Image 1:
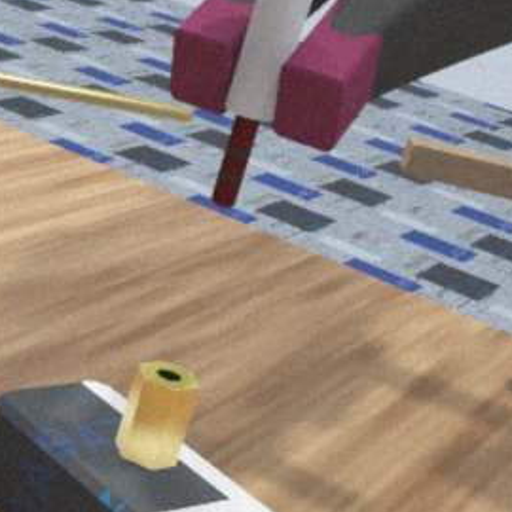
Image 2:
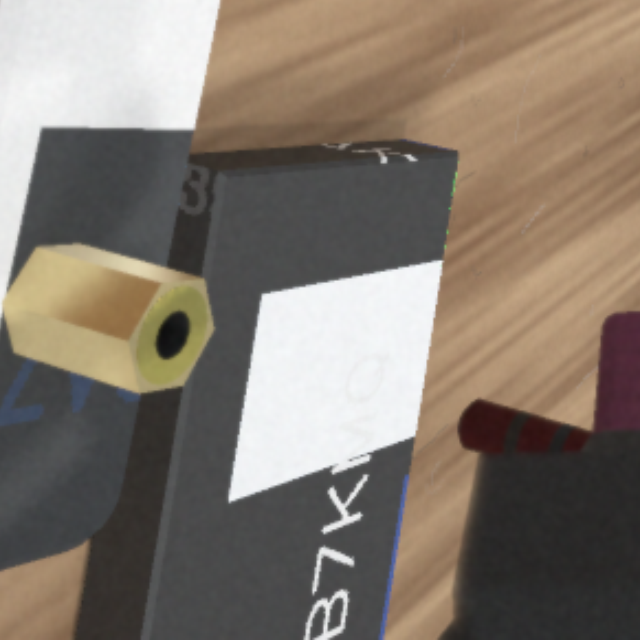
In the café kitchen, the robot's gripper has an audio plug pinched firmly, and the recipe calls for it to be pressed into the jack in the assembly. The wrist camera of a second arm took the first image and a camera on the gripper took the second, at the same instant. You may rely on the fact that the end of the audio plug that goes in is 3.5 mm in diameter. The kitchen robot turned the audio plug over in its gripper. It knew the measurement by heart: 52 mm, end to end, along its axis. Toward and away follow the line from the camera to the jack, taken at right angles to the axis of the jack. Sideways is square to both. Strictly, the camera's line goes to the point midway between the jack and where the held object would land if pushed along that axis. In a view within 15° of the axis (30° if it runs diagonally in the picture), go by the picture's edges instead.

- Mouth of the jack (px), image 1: x=168, y=375
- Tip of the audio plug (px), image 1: x=221, y=204
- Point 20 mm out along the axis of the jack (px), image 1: x=206, y=253
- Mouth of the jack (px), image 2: x=172, y=335
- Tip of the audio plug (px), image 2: x=467, y=422
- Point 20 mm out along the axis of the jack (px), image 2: x=379, y=397
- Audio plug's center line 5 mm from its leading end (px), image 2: x=527, y=439
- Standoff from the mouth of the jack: 27.7 mm
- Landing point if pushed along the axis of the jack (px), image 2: x=172, y=333
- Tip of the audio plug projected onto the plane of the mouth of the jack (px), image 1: x=169, y=376
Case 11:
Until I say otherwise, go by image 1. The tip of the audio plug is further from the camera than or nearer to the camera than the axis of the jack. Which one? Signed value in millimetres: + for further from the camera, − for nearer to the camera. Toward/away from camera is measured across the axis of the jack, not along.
-0.1
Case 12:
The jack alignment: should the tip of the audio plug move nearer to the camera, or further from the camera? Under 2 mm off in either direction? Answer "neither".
neither
